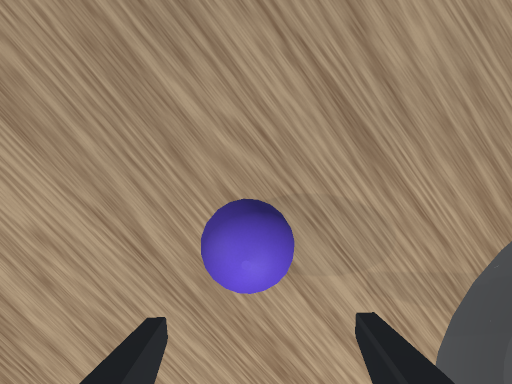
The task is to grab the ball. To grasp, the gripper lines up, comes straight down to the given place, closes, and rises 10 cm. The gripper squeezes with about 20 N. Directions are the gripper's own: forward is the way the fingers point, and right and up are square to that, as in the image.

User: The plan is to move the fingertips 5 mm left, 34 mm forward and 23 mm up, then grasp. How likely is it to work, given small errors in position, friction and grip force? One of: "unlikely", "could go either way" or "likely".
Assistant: likely

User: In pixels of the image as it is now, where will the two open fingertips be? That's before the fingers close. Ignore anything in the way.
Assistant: (171, 234) and (322, 230)

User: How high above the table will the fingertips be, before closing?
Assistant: 24 mm

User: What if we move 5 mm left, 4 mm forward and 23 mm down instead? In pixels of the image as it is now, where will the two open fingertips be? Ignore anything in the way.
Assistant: (162, 374) and (337, 370)

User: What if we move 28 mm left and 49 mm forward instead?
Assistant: (137, 269) and (271, 266)
